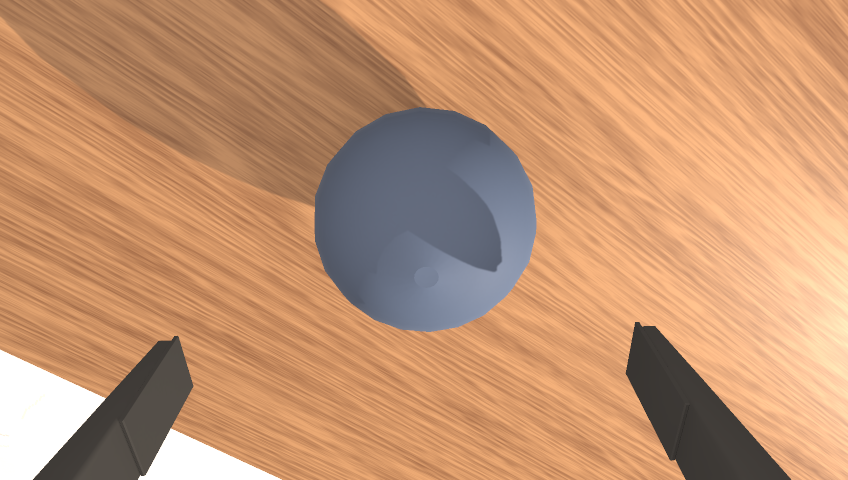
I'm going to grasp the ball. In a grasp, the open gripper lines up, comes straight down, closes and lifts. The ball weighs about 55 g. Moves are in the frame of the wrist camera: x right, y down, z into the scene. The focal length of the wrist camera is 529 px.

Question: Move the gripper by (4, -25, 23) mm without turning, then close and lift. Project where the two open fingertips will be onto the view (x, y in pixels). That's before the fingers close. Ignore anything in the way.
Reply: (243, 241) and (608, 229)

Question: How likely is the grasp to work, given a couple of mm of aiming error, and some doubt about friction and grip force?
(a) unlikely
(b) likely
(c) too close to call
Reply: b
